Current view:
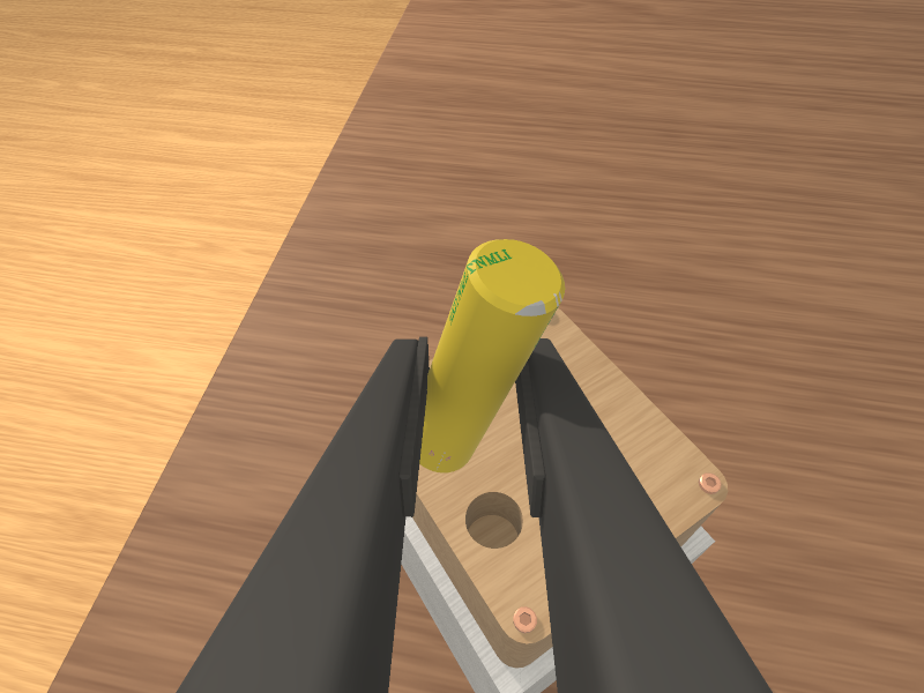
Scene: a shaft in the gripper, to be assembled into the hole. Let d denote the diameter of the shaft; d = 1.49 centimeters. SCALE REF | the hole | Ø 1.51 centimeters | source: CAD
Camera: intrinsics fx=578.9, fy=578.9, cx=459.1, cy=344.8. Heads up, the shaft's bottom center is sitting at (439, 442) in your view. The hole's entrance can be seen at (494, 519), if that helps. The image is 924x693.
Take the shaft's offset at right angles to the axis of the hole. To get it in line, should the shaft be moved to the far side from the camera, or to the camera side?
To the camera side, 4.5 mm.
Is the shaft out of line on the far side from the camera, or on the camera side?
On the far side from the camera, 4.5 mm.
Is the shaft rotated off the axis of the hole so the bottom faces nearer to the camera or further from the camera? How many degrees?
Nearer, 0.2°
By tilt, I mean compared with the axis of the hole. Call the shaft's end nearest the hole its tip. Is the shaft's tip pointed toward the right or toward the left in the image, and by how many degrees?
Toward the left, 14.6°
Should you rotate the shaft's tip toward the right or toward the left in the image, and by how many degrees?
Toward the right, 14.6°
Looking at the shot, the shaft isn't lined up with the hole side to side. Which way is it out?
Left
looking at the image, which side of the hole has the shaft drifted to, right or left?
left
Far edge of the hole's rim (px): (493, 491)
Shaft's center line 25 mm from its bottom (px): (468, 381)
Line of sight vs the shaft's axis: 29.3°
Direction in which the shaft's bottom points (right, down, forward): [-0.23, 0.58, 0.78]
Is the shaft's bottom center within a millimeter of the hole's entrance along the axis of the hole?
No
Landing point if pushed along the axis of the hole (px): (446, 503)
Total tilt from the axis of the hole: 14.6°
